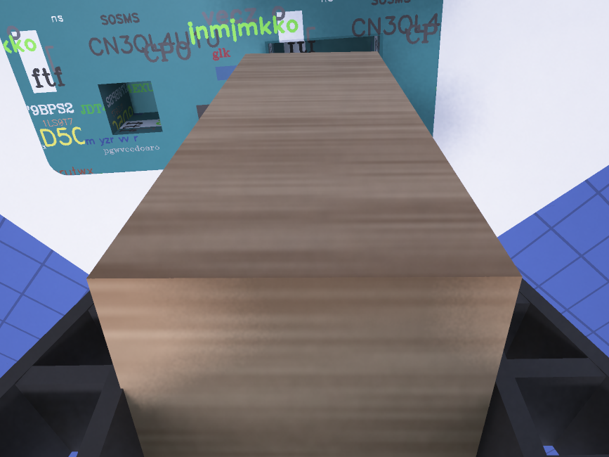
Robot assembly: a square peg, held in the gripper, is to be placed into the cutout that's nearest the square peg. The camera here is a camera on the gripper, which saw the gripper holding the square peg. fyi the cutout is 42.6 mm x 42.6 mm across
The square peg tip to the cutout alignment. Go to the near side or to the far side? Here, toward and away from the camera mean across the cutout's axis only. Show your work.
Tip at (312, 116), cutout at (326, 95)
Gap along the axis ≈ 32.6 mm
Pushed straight in, it lands at (311, 89)
Its miss has a component of 7.8 px to the near side
Scale that way ≈ 2.48 px/mm
Offset = 7.8 / 2.48 = 3.1 mm
Final answer: Far side
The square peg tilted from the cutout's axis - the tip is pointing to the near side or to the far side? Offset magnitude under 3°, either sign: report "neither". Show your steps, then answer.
If it were straight, the square peg would be seen about 19° from end-on
It's seen about 18° from end-on
Its back end leans 19 - 18 = 1° to the near side, so its tip points to the far side
Final answer: neither
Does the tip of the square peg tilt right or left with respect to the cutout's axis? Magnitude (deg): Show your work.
Tip at (312, 116)
50 mm back along its center line: (310, 180)
If it were straight, that would be at (314, 185)
The difference has a component of 3.5 px left
At about 4.15 px/mm, that's 3.5 / 4.15 = 0.8 mm
Its back end leans asin(0.8 / 50) = 1° that way, so its tip points right
Final answer: Right, 1°
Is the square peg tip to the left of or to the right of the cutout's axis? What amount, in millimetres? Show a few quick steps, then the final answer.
Tip at (312, 116), cutout at (326, 95)
Gap along the axis ≈ 32.6 mm
Pushed straight in, it lands at (311, 89)
Its miss has a component of 14.6 px left
Scale that way ≈ 2.51 px/mm
Offset = 14.6 / 2.51 = 5.8 mm
Final answer: Left, 5.8 mm
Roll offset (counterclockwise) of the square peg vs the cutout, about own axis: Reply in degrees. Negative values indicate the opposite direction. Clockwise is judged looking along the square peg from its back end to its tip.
-3
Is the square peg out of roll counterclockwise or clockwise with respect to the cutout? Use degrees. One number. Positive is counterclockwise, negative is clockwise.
-3
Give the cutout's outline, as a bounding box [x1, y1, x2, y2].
[267, 36, 380, 148]
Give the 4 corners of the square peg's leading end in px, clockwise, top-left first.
(245, 53), (377, 51), (371, 172), (255, 173)
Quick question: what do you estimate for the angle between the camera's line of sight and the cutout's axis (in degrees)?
17°
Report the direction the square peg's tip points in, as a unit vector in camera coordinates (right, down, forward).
[0.02, -0.48, 0.88]
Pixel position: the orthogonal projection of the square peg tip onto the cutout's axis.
(330, 123)
